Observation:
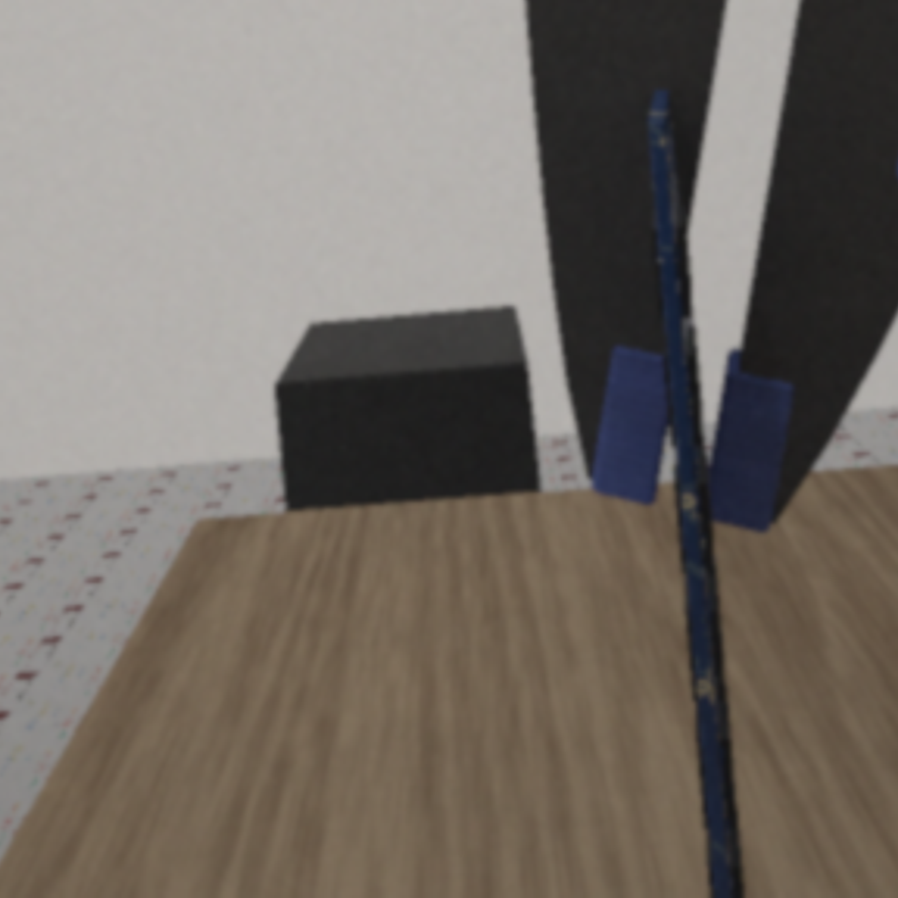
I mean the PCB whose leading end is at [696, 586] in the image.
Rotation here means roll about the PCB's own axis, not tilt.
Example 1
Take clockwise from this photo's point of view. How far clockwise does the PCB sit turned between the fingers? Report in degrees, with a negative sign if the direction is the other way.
-14.0
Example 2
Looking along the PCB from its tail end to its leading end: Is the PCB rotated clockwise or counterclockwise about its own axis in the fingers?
clockwise
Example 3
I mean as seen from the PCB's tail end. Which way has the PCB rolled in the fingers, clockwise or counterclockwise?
clockwise
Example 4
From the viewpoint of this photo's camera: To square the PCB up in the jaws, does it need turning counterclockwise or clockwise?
clockwise
